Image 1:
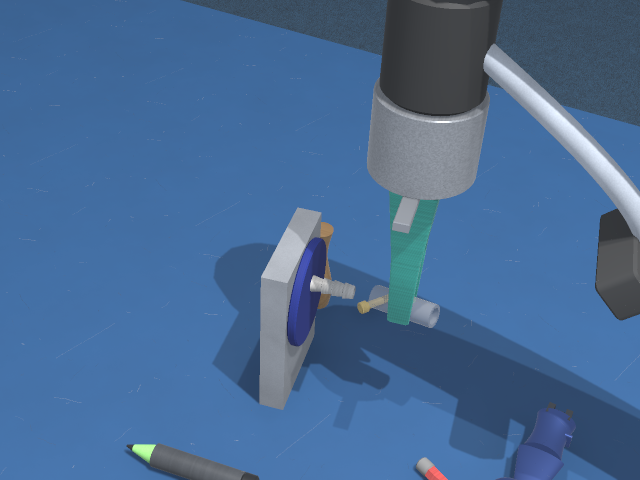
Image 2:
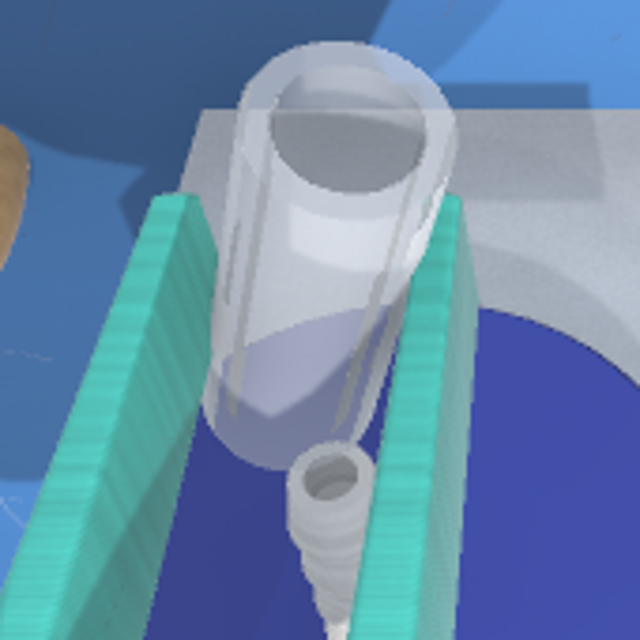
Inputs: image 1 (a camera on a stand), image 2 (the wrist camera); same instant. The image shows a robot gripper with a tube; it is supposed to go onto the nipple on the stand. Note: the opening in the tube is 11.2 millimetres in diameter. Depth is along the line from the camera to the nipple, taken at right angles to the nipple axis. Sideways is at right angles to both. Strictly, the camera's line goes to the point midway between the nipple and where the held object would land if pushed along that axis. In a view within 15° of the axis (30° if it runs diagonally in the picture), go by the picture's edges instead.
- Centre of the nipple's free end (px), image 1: (354, 292)
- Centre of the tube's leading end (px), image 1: (374, 296)
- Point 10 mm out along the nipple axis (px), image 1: (368, 295)
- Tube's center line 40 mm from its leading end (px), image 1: (428, 314)
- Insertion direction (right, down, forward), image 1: [-0.96, -0.21, 0.19]
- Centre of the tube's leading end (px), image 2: (289, 394)
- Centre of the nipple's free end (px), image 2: (330, 477)
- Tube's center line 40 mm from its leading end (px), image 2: (342, 158)
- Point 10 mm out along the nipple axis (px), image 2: (311, 418)
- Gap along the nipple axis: 14 mm
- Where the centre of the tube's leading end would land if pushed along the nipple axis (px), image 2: (316, 475)
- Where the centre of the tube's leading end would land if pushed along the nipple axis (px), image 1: (354, 291)
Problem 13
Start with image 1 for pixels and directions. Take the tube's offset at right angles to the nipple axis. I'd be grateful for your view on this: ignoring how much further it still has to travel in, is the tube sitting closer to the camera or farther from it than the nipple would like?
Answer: farther
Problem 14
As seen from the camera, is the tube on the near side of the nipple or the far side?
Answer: far
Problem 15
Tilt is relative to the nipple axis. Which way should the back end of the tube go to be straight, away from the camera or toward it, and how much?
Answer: Away from the camera, 19 degrees.
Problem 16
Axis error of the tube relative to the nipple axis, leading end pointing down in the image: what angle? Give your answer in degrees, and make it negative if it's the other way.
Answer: -6
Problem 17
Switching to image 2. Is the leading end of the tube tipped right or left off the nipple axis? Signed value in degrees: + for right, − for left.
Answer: -13
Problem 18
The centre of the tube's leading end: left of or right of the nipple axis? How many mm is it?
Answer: Left, 1 mm
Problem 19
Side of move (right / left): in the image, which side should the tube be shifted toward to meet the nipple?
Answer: Right
